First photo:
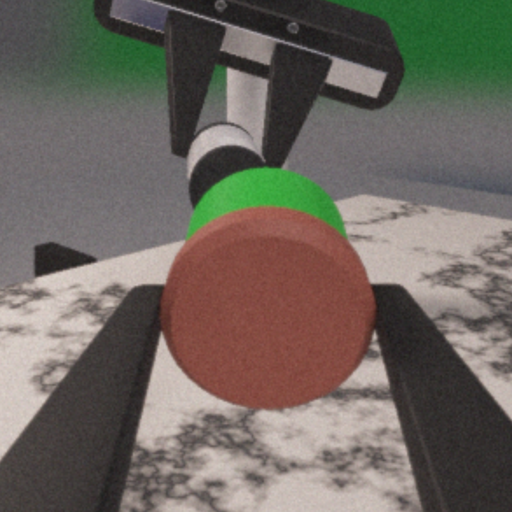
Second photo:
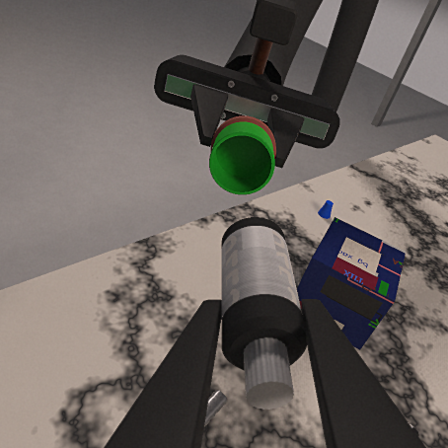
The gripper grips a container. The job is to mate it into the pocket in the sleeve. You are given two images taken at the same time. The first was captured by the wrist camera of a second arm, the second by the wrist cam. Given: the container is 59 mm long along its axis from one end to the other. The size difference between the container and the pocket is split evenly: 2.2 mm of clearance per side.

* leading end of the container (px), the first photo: (232, 192)
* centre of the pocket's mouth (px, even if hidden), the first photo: (266, 242)
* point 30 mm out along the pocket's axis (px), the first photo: (265, 184)
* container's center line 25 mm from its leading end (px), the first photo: (226, 170)
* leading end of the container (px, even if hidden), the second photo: (253, 240)
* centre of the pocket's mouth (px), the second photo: (241, 164)
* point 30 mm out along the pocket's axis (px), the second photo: (239, 190)
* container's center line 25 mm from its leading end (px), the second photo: (258, 290)
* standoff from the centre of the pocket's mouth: 49 mm
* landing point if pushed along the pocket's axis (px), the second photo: (254, 188)
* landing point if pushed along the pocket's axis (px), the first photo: (222, 287)

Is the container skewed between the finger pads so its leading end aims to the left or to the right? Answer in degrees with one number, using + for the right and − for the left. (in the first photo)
4.2

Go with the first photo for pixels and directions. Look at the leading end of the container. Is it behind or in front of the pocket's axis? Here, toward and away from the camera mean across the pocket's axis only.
behind

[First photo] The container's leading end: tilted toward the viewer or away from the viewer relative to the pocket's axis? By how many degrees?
6.9 deg toward

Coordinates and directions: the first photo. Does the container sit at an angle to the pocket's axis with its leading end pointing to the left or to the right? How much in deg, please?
6.1 deg right

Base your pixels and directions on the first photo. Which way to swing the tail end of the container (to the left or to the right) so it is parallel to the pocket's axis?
right

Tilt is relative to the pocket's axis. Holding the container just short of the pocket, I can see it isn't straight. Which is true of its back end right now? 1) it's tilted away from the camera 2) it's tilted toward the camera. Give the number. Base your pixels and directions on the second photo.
1
